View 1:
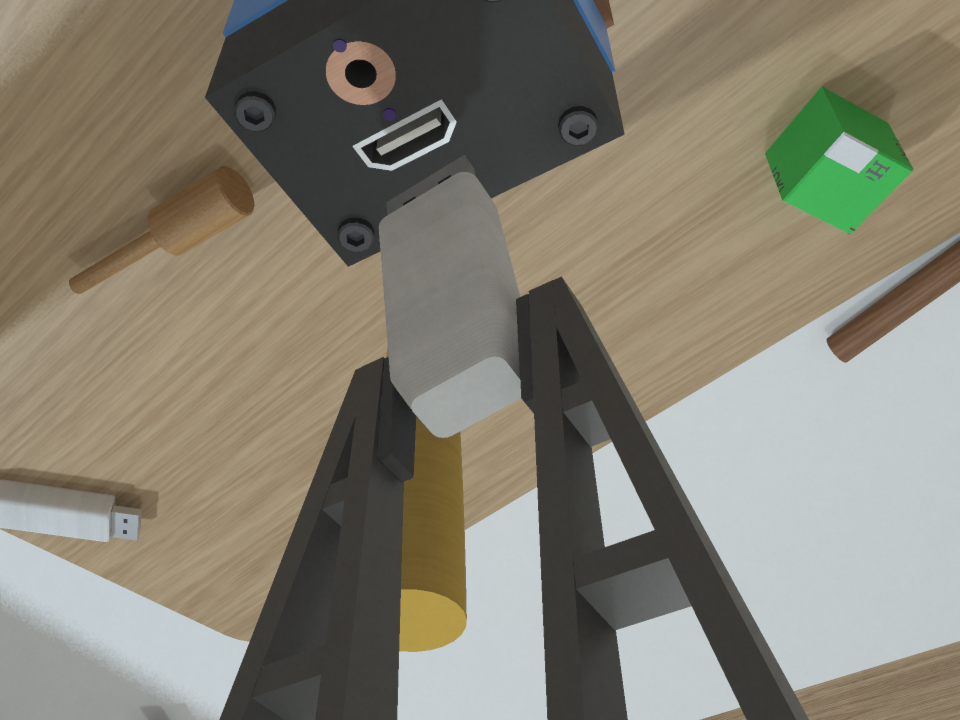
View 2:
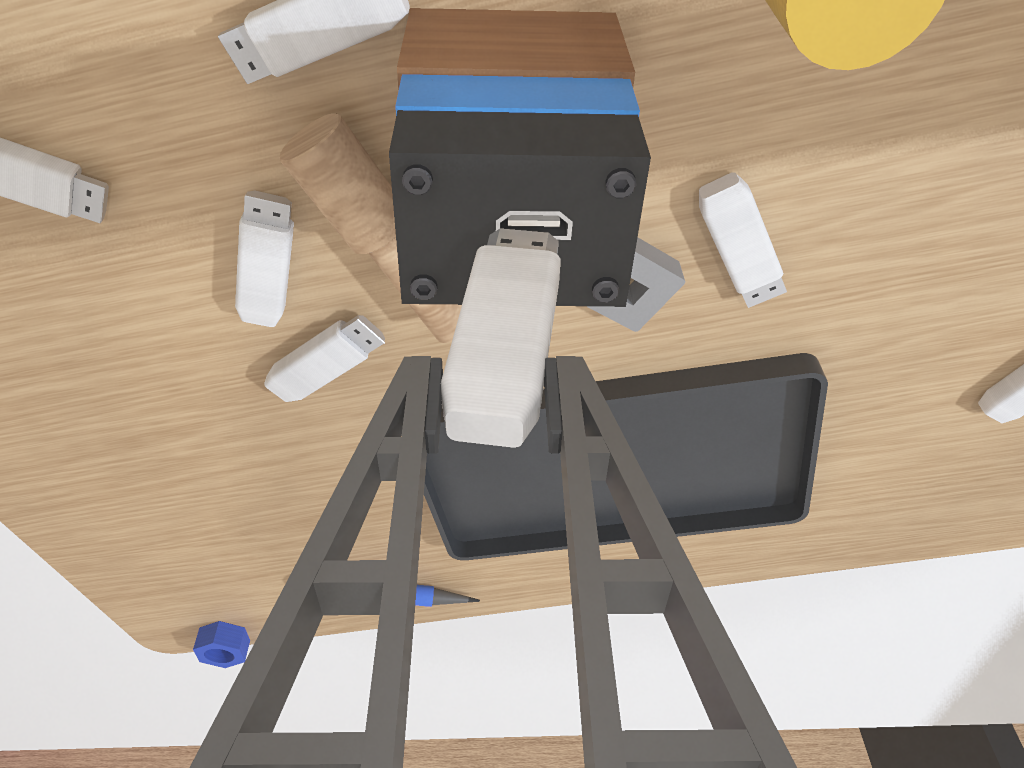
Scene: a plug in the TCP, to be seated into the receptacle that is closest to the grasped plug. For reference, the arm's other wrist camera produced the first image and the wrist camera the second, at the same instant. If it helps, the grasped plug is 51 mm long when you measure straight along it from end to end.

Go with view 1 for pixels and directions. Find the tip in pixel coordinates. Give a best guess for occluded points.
[432, 189]
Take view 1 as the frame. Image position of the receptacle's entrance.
[408, 139]
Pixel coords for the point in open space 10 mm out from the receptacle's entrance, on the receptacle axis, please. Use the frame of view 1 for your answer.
[405, 175]
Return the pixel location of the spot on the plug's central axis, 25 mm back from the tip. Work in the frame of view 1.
[447, 277]
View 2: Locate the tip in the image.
[524, 239]
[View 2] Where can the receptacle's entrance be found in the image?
[534, 225]
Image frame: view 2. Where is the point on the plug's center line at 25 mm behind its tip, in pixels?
[506, 321]
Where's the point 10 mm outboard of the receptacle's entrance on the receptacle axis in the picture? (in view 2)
[535, 251]
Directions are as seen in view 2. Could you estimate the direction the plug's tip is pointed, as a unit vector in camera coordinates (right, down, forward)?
[0.14, -0.72, 0.68]
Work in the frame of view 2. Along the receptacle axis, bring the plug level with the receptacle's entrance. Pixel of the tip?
[522, 210]
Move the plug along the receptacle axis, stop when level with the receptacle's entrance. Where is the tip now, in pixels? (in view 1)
[434, 149]
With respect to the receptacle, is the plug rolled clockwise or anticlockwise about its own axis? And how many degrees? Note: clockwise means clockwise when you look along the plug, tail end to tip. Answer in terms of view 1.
1 deg anticlockwise
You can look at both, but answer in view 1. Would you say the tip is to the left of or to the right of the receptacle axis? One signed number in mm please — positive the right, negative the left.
4.2
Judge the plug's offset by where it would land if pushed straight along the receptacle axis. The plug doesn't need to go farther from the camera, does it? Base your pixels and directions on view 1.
No, it doesn't.
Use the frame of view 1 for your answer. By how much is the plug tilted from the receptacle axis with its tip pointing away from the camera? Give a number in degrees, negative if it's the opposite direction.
7
